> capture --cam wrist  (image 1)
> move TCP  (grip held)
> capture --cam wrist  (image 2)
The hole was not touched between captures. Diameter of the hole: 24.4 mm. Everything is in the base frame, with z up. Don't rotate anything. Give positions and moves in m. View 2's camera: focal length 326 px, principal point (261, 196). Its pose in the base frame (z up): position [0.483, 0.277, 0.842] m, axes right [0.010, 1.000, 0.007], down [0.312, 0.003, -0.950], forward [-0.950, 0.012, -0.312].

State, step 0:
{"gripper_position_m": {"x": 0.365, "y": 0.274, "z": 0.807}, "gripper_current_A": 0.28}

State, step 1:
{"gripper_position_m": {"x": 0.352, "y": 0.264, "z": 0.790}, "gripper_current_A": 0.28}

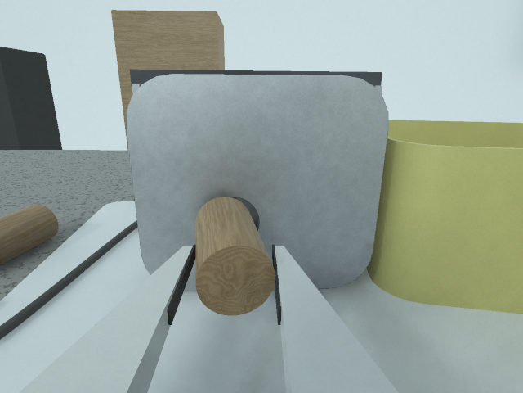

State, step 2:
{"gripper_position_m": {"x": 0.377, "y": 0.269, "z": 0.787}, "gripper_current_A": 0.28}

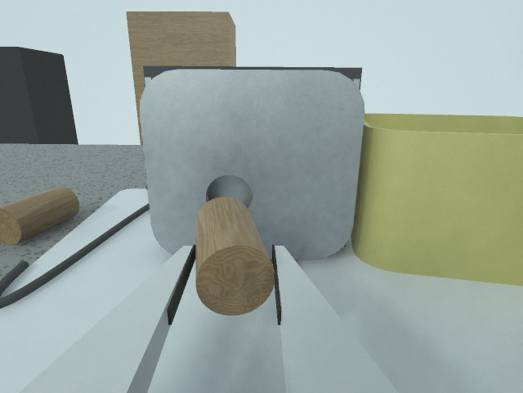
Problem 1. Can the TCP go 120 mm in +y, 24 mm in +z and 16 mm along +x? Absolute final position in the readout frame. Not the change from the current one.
{"x": 0.393, "y": 0.389, "z": 0.811}
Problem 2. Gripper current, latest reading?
0.28 A
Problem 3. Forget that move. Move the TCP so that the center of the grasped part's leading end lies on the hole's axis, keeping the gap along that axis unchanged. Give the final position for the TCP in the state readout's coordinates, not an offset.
{"x": 0.377, "y": 0.269, "z": 0.789}
